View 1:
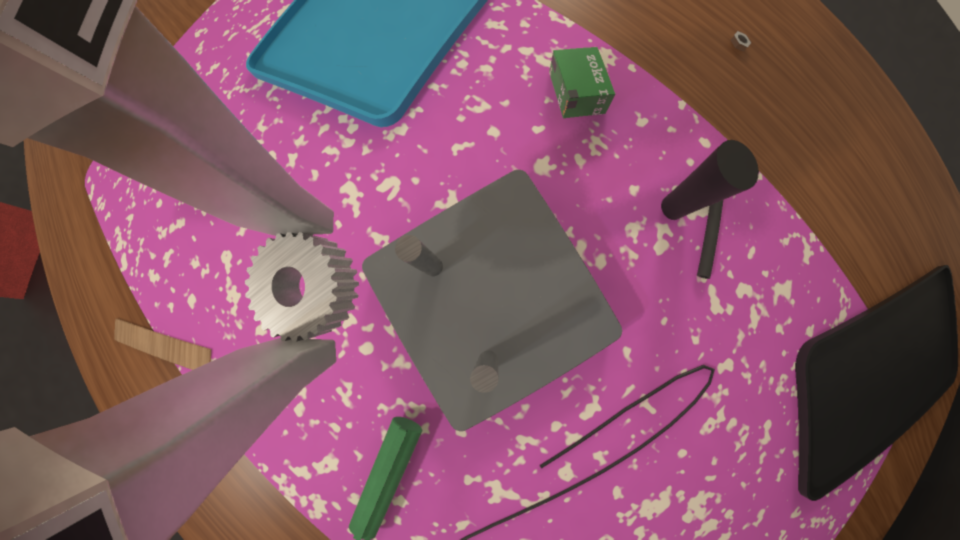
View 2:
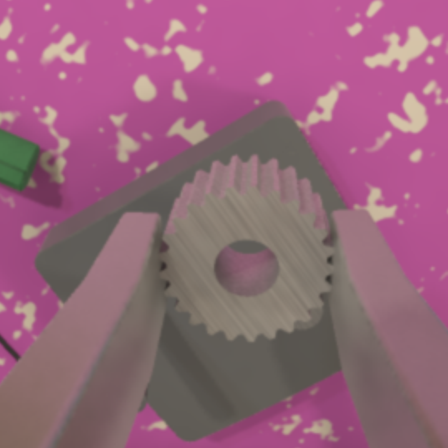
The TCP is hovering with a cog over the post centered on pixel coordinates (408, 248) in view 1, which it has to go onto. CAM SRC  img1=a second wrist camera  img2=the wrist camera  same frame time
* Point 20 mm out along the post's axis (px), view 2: (317, 362)
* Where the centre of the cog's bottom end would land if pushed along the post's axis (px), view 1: (329, 288)
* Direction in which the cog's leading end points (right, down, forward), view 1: [0.06, 0.02, 1.00]
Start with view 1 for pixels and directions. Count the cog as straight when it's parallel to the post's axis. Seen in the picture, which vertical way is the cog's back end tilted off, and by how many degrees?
Down, 5°
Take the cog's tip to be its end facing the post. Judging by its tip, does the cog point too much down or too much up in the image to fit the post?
up
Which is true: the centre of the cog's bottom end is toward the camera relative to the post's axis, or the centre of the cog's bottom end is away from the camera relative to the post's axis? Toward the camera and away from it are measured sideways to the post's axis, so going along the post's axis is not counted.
Away
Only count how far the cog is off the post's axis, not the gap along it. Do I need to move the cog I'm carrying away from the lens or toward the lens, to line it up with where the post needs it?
I need to move it toward the lens.
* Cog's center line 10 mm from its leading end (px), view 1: (299, 286)
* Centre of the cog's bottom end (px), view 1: (314, 285)
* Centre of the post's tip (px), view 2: (303, 313)
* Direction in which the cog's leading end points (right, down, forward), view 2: [0.01, -0.17, 0.98]
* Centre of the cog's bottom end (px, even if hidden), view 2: (248, 228)
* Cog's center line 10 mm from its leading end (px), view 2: (247, 251)
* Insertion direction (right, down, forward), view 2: [-0.08, -0.17, 0.98]
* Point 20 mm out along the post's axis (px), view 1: (392, 236)
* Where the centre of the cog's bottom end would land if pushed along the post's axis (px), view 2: (244, 206)
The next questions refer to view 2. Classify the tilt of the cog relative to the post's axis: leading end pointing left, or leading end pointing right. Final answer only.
Right
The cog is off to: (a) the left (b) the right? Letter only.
a
